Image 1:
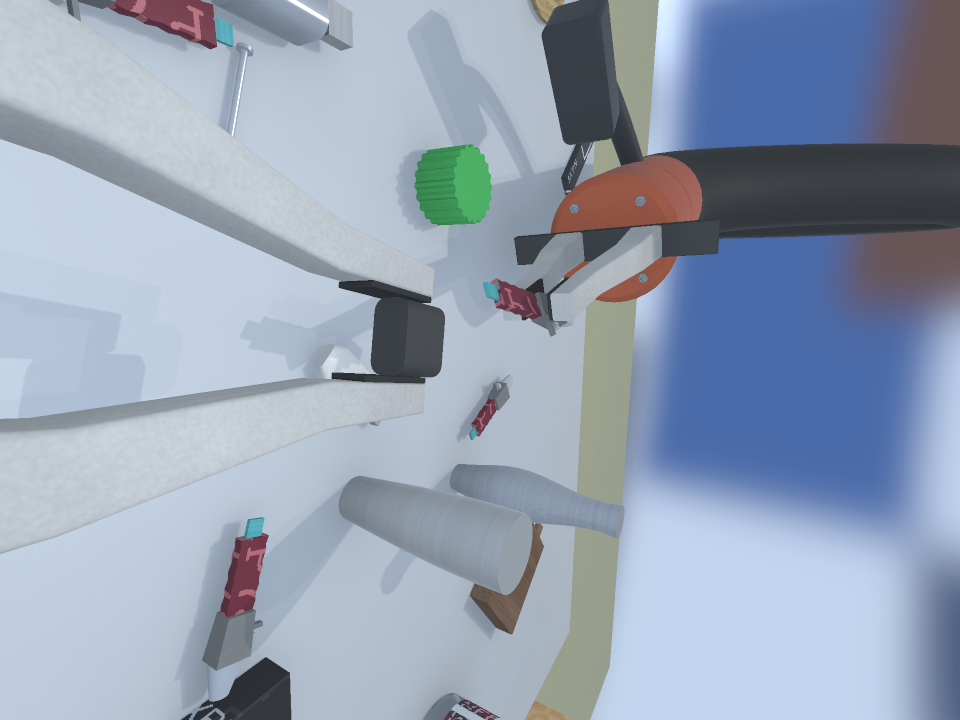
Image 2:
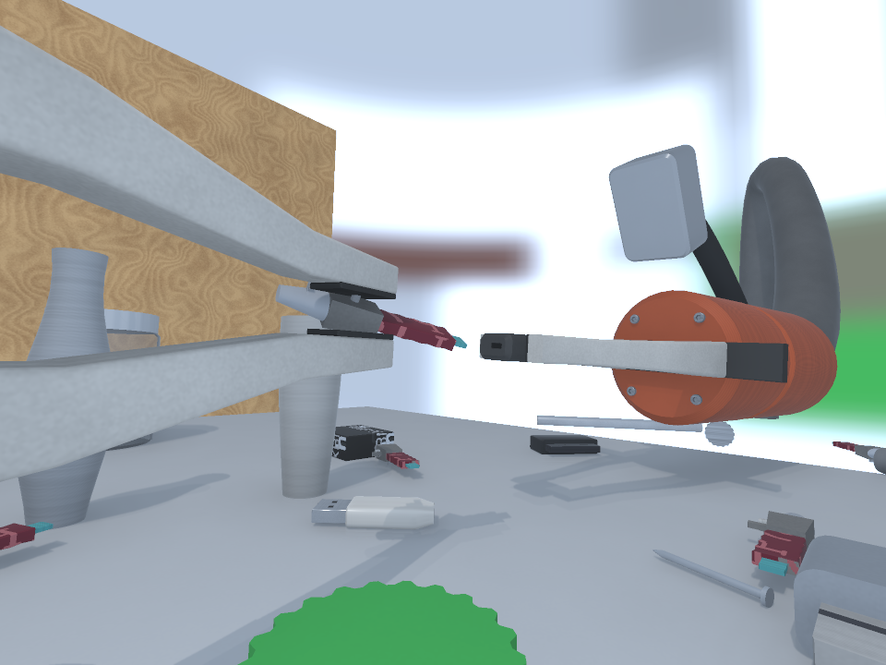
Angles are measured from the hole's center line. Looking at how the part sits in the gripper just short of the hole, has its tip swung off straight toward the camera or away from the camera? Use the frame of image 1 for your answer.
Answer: Its tip has swung 10° away from the camera.
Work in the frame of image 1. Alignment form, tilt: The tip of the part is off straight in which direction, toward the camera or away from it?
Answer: The tip is off straight by 10° away from the camera.
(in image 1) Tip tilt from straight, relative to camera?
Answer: 10° away from the camera.
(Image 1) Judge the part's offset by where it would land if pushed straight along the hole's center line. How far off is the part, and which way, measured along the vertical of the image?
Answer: 16 mm toward the top
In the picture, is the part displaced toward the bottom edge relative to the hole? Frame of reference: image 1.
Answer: No
